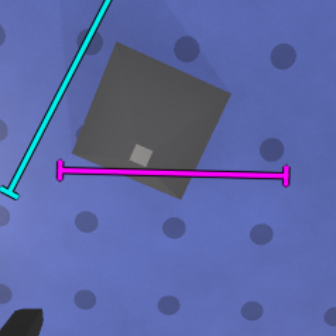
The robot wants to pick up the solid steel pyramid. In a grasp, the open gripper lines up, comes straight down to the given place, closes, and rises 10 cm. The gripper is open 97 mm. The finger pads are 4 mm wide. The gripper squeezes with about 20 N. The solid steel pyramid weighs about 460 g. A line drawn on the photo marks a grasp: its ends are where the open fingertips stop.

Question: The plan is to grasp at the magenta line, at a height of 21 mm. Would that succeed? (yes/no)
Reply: no
